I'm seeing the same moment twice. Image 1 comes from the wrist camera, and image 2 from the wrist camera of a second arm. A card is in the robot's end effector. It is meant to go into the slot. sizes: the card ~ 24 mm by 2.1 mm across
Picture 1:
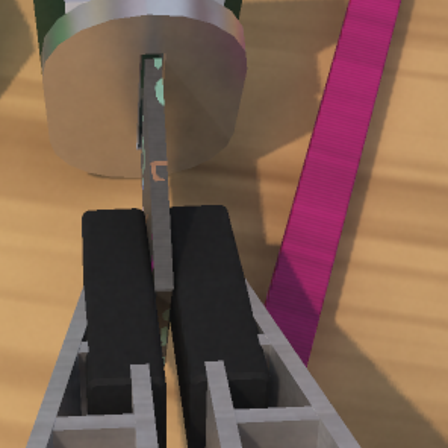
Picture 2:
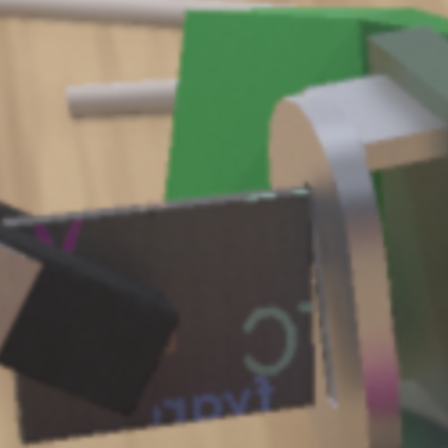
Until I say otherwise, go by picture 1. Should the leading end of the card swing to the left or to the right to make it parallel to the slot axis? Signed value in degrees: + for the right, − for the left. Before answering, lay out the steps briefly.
Leading end at (150, 112)
30 mm back along its center line: (159, 317)
If it were straight, that would be at (165, 323)
The difference has a component of 5.4 px to the left
At about 8.13 px/mm, that's 5.4 / 8.13 = 0.7 mm
Its back end leans asin(0.7 / 30) = 1° that way, so its leading end points to the right
So: -1
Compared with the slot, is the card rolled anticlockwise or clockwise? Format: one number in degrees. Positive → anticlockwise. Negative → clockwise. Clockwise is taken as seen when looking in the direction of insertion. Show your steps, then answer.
Across its leading end, its midline runs from (142, 112) to (158, 112)
Matched to the slot, that would run from (142, 112) to (158, 112)
So it's rolled about 0°
So: 0
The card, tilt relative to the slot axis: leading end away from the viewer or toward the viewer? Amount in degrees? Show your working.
Leading end at (150, 112)
30 mm back along its center line: (159, 317)
If it were straight, that would be at (165, 323)
The difference has a component of 6.3 px toward the viewer
At about 2.61 px/mm, that's 6.3 / 2.61 = 2.4 mm
Its back end leans asin(2.4 / 30) = 5° that way, so its leading end points away from the viewer
So: Away, 5°
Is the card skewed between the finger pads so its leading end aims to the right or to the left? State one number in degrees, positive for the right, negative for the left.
+1
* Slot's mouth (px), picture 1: (149, 105)
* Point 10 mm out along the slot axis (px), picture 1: (154, 171)
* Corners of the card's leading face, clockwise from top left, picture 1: (144, 57), (161, 57), (155, 159), (140, 159)
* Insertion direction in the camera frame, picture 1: [-0.04, -0.92, 0.38]
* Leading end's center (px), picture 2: (310, 297)
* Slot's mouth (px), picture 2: (320, 295)
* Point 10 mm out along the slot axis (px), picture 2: (230, 314)
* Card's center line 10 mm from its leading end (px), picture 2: (219, 309)
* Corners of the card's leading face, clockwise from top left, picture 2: (304, 185), (310, 192), (316, 406), (311, 398)
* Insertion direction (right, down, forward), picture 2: [0.92, -0.24, 0.31]
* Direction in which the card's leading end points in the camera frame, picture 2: [0.93, -0.16, 0.33]
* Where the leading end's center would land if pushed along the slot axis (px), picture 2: (320, 295)
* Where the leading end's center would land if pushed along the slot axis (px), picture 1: (149, 105)
